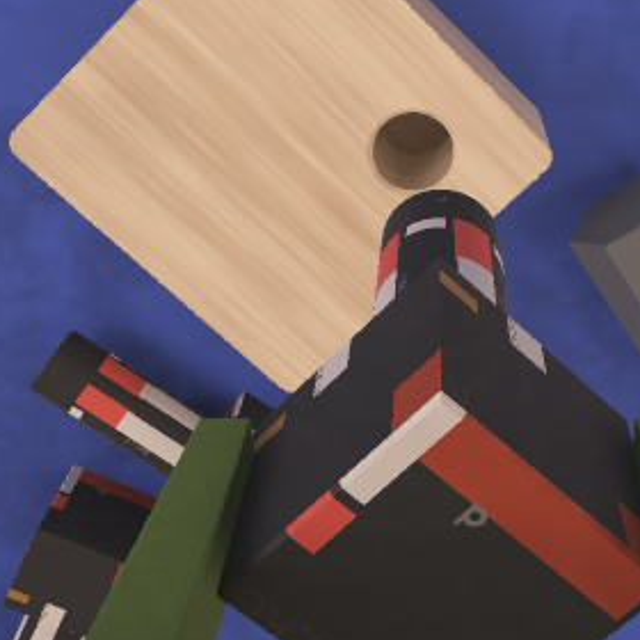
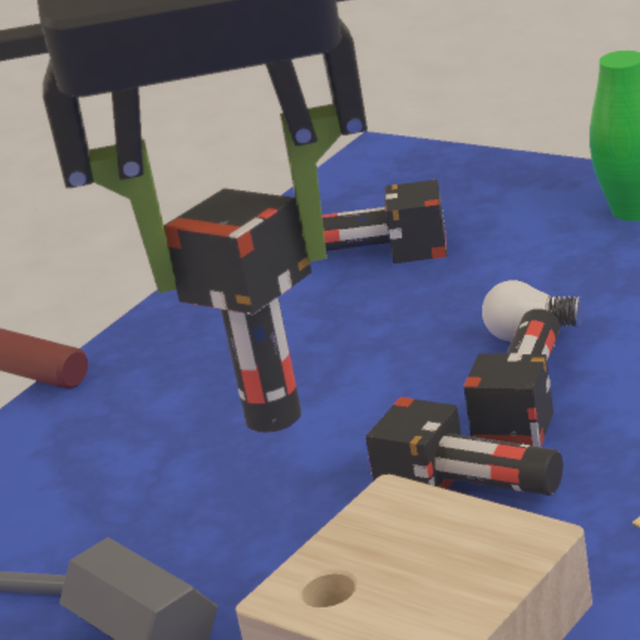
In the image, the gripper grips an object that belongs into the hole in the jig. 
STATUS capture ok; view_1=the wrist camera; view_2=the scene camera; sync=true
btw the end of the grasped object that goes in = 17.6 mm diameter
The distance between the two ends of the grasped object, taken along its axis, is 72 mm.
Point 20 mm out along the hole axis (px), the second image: (318, 540)
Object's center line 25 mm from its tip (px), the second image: (259, 349)

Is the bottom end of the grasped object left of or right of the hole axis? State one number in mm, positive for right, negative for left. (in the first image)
6

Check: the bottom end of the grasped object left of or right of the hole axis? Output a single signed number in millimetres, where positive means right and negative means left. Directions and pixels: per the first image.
6
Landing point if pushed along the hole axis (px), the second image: (313, 610)

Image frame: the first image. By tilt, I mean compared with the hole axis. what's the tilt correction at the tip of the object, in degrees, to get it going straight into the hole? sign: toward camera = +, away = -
-3°

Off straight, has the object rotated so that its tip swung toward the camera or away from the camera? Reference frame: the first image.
Toward the camera
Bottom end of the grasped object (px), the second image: (274, 419)
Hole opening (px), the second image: (327, 588)
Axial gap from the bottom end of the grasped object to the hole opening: 75 mm
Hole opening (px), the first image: (413, 153)
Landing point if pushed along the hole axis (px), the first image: (441, 110)
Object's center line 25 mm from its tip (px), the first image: (441, 324)

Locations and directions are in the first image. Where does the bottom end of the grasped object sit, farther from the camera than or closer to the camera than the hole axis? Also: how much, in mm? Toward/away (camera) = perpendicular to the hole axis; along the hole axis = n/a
10 mm closer

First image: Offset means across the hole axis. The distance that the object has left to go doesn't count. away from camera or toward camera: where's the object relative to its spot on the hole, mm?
toward camera, 10 mm
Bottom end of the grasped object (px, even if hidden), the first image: (440, 241)
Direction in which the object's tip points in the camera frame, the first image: [-0.01, -0.33, 0.94]
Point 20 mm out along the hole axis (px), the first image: (410, 182)
